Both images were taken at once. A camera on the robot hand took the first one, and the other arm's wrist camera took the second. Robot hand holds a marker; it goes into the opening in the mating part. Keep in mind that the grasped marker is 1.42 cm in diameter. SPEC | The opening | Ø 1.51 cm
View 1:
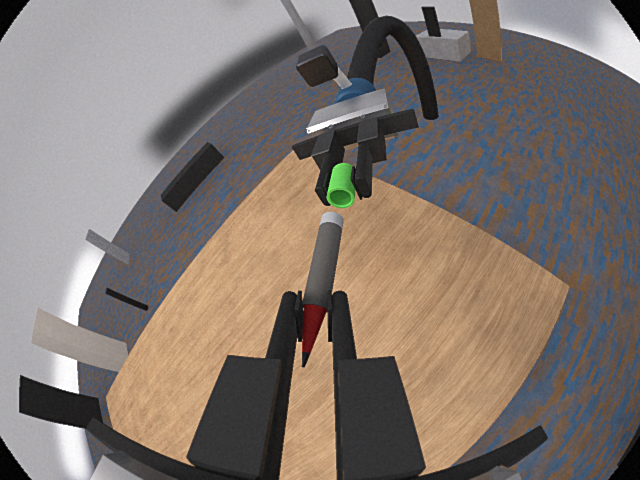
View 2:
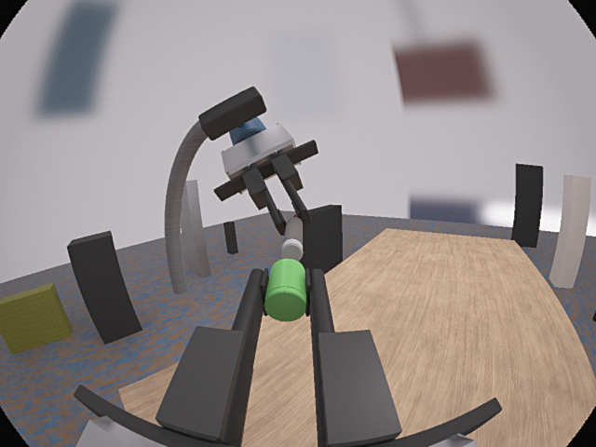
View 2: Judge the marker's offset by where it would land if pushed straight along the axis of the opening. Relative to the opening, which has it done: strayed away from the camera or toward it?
toward

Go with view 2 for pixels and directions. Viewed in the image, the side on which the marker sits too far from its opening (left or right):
Right
